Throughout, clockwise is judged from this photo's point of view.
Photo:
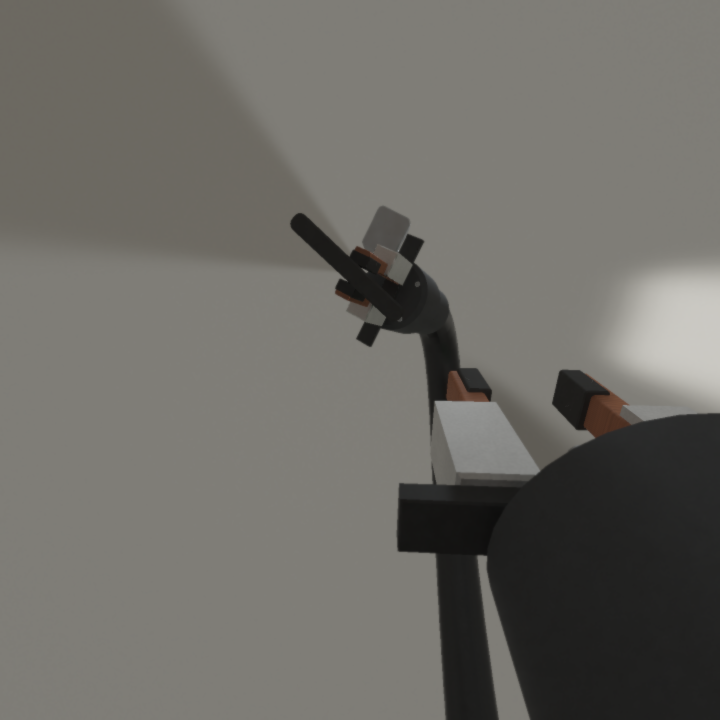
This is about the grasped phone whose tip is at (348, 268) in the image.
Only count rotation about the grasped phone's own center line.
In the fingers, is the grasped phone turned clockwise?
Yes
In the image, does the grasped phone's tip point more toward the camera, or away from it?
Toward
